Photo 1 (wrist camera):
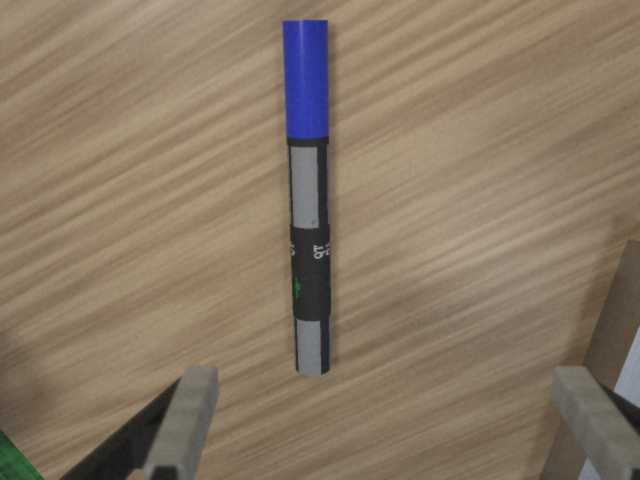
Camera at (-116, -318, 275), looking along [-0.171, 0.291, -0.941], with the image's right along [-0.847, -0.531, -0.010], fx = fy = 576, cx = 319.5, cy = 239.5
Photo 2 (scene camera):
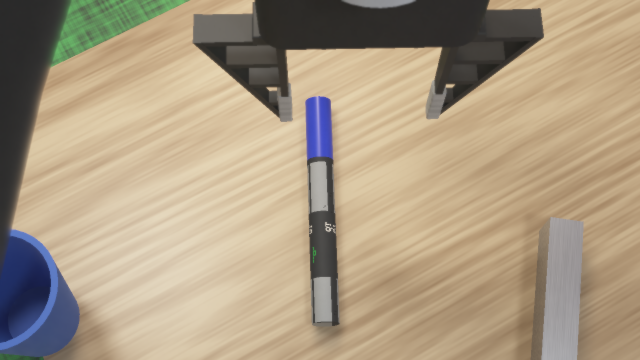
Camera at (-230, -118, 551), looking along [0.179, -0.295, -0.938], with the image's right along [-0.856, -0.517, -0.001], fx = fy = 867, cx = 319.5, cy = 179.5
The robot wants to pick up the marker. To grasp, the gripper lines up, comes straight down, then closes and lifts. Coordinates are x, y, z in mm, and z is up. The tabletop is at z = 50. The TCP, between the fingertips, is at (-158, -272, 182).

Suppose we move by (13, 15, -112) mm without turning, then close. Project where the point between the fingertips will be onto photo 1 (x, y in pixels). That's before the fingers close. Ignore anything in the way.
(303, 224)

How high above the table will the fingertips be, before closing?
21 mm

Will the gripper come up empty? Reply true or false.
true
